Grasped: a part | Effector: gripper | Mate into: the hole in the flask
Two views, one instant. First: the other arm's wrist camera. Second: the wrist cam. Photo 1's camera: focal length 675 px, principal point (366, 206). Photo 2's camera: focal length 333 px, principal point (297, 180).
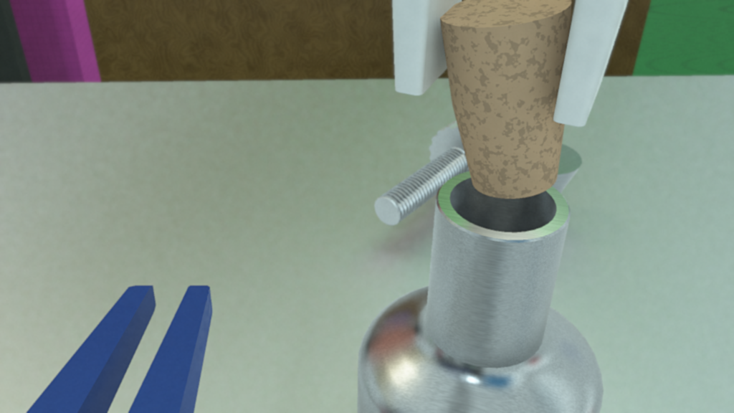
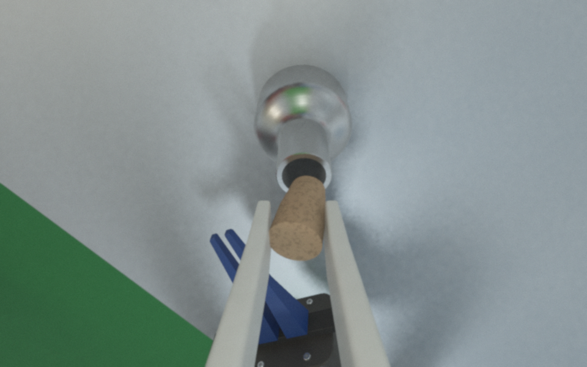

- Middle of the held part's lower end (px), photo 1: (514, 177)
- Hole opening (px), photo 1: (502, 201)
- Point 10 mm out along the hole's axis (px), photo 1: (509, 160)
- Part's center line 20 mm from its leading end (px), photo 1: (508, 82)
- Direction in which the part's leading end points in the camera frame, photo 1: [0.16, 0.86, 0.49]
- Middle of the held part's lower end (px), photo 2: (308, 189)
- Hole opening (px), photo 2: (304, 176)
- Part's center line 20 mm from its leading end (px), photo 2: (300, 218)
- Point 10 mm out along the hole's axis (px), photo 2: (304, 189)
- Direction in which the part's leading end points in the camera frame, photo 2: [0.19, -0.60, 0.78]
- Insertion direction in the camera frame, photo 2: [0.00, -0.61, 0.79]
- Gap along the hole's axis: 7.5 mm
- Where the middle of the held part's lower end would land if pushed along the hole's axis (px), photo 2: (307, 180)
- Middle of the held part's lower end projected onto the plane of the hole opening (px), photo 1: (509, 209)

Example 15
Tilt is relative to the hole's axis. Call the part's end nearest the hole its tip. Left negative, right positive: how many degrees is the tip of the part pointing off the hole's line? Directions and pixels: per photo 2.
11°

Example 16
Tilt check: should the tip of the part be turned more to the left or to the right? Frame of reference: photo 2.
left

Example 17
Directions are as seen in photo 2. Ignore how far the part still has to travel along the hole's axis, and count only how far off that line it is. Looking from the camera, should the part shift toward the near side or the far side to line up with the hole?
Near side

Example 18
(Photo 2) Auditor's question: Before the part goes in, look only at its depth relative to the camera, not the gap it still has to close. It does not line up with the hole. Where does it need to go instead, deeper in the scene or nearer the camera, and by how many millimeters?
Nearer the camera, 2.3 mm

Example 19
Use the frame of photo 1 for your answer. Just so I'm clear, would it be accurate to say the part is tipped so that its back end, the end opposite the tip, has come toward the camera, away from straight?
No

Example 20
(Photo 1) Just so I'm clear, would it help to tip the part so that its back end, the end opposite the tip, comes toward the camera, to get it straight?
Yes
